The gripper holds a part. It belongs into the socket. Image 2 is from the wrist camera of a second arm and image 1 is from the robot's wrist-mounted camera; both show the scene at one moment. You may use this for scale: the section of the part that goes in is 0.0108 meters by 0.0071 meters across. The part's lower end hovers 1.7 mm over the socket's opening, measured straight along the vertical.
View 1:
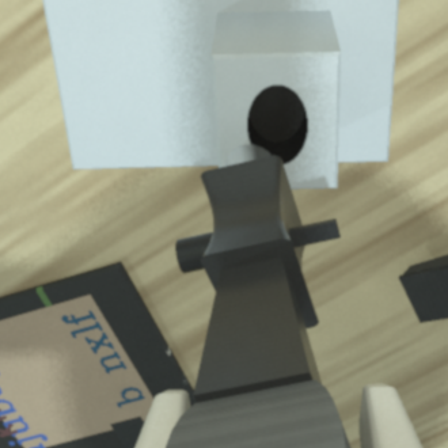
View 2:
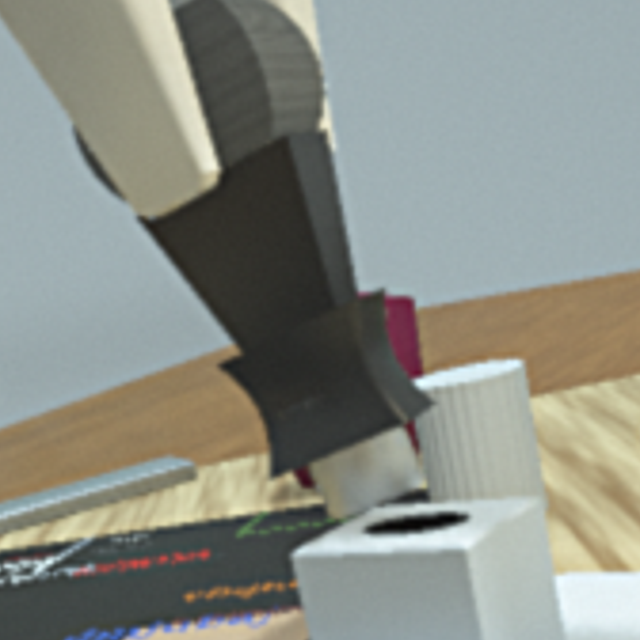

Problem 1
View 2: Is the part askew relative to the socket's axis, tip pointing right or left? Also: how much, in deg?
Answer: right, 13 degrees
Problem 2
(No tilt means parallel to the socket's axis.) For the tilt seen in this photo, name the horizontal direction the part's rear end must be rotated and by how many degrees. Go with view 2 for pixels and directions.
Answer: Right, 13°
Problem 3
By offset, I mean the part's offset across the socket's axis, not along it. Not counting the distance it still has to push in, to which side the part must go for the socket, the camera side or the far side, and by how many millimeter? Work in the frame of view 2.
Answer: To the camera side, 5.9 mm.
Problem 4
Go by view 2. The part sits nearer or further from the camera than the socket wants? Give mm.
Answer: Further, 5.9 mm.
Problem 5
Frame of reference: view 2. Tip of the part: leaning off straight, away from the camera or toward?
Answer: Toward
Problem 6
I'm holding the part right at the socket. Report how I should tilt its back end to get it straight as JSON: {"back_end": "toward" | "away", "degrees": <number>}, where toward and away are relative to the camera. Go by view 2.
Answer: {"back_end": "toward", "degrees": 5}
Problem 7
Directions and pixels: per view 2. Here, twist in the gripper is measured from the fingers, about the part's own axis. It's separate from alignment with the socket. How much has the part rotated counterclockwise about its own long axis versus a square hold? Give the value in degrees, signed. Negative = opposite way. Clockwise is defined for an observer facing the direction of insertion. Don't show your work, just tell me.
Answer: +12
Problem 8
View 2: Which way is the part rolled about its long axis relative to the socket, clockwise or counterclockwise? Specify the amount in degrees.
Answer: counterclockwise, 13 degrees
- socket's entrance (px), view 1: [277, 126]
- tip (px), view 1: [253, 173]
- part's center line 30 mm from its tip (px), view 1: [270, 386]
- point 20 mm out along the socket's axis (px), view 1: [281, 216]
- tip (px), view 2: [379, 500]
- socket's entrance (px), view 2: [415, 523]
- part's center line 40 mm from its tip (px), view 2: [207, 118]
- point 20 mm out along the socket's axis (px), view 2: [375, 316]
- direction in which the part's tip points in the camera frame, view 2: [0.42, 0.89, 0.18]
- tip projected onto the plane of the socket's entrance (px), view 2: [382, 517]
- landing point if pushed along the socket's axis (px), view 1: [253, 166]
